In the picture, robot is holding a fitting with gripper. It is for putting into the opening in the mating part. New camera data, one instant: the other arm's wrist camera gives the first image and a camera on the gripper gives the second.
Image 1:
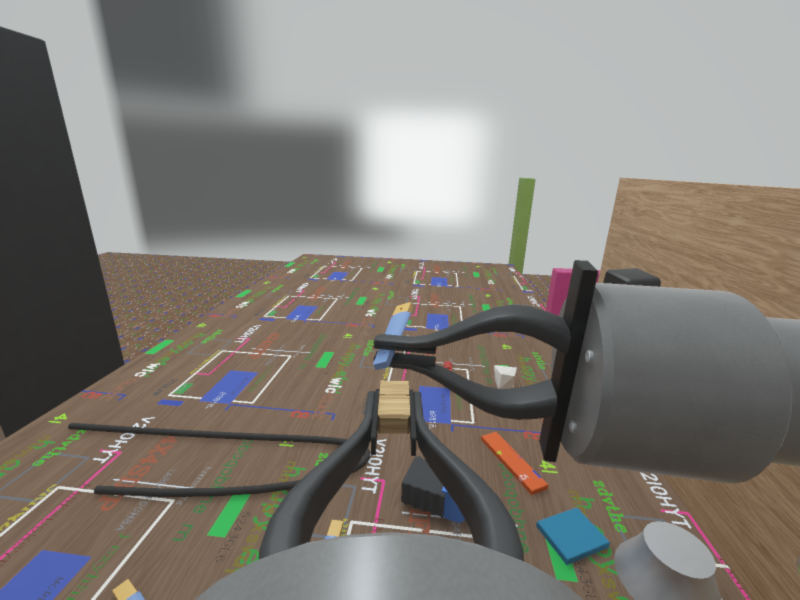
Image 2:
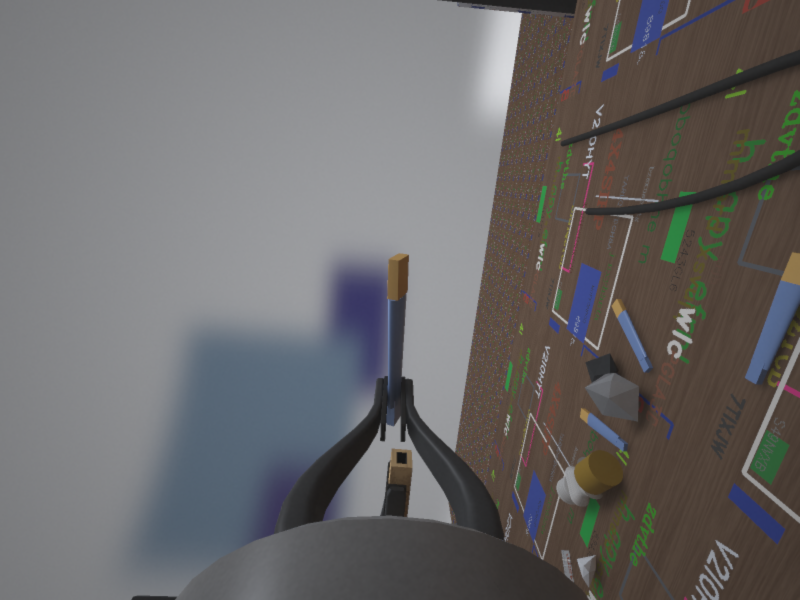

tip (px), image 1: [380, 365]
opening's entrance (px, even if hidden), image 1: [394, 389]
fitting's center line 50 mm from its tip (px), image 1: [399, 319]
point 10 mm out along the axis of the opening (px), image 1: [394, 377]
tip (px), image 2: [393, 420]
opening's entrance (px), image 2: [401, 457]
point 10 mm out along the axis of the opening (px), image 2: [404, 434]
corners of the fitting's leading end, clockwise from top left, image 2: [393, 414], [400, 417], [393, 426], [386, 424]
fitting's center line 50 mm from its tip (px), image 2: [397, 306]
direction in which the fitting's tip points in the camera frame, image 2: [-0.03, 0.93, 0.36]
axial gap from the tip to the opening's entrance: 12.1 mm
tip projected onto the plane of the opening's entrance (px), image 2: [390, 447]
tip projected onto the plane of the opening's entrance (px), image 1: [379, 380]

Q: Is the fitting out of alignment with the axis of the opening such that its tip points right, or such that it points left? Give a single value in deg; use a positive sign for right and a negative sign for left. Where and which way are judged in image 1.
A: -10

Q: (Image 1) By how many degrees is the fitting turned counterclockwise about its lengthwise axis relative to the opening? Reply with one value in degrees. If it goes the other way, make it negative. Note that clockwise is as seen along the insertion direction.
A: -22

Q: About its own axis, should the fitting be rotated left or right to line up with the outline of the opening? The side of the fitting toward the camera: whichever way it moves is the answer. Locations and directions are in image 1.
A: right

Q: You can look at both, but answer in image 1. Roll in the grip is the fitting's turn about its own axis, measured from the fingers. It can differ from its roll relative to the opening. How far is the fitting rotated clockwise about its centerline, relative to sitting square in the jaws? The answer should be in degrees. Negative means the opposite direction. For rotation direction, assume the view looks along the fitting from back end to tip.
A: +22

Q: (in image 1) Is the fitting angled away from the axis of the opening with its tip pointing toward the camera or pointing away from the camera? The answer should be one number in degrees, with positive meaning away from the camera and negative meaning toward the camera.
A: +4

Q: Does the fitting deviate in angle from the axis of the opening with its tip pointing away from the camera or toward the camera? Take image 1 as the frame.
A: away

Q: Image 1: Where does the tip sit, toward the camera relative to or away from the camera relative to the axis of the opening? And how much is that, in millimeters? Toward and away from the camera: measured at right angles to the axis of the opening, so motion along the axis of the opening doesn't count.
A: toward, 4.2 mm

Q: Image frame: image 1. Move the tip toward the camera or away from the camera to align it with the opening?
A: away

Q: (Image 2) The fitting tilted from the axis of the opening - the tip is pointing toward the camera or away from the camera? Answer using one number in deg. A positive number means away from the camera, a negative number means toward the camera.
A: +10

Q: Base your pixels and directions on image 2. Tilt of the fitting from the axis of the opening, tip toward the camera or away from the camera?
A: away
